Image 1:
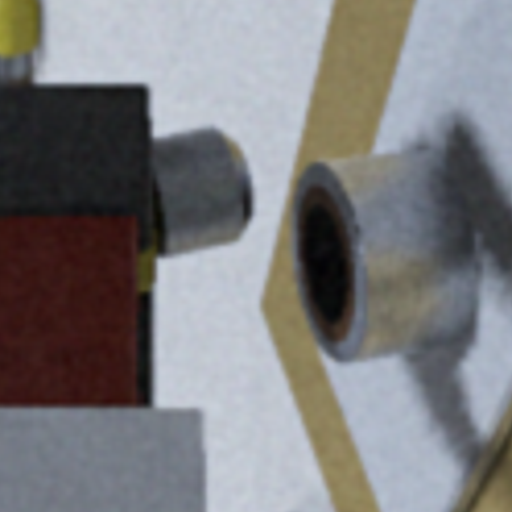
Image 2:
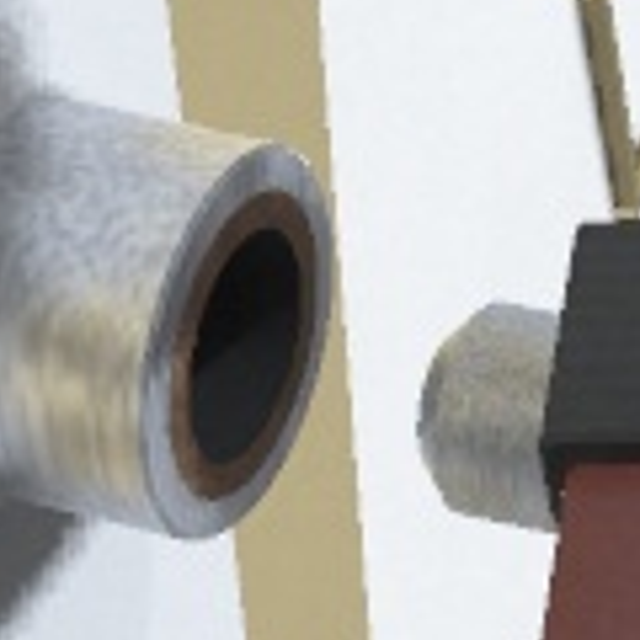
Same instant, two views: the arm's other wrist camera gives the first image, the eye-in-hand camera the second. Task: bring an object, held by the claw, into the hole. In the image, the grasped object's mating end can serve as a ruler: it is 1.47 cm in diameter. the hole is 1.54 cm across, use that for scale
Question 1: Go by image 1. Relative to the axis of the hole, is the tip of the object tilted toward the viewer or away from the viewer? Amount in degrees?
2° toward
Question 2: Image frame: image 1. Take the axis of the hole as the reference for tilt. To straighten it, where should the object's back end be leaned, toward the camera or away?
It should be leaned toward the camera.
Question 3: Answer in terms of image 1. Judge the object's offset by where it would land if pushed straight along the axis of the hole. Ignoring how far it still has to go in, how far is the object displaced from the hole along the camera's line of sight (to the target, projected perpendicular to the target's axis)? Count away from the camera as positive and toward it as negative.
-1.0 mm
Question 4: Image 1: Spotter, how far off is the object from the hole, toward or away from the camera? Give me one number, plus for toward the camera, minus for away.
+1.0 mm
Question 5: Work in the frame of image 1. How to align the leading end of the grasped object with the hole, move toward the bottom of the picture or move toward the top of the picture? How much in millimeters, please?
11.7 mm down
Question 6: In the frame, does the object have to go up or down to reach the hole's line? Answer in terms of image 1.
It has to go down in the frame.
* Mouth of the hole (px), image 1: (325, 264)
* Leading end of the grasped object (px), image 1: (240, 180)
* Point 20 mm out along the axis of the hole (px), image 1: (173, 286)
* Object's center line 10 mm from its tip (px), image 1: (163, 197)
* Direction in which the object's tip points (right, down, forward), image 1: [0.96, -0.21, 0.20]
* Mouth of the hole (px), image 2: (246, 345)
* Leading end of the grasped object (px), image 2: (452, 402)
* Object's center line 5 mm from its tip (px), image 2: (520, 415)
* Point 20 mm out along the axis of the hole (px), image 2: (544, 416)
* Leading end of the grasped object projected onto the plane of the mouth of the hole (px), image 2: (315, 369)
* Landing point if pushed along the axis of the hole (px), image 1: (315, 171)
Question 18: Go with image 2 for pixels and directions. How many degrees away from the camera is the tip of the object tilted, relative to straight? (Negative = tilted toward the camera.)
5°
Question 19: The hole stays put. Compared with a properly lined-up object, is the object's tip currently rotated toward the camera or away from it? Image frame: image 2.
The tip is rotated 5° away from the camera.
